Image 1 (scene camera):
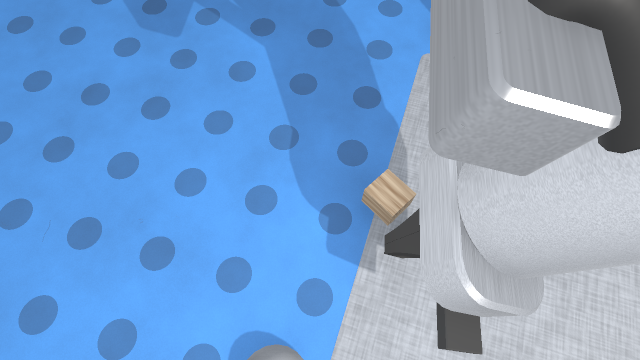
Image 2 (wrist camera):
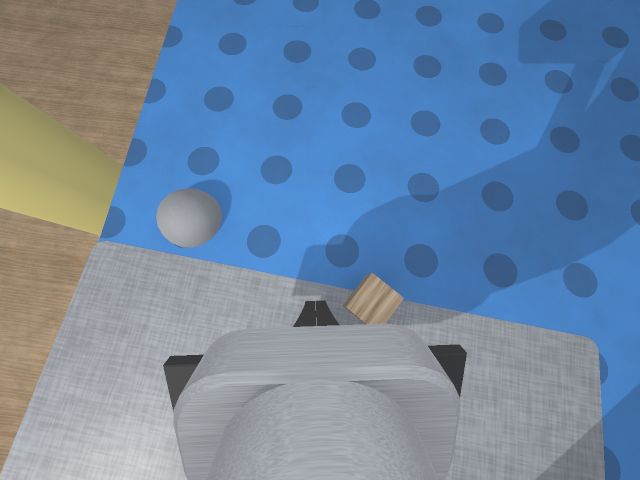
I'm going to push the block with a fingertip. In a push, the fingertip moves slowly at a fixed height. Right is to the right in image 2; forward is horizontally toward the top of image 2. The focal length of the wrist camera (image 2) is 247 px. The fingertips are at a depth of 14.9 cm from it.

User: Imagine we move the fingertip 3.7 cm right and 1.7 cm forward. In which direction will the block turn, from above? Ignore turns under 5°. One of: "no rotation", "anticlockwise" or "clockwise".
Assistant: clockwise
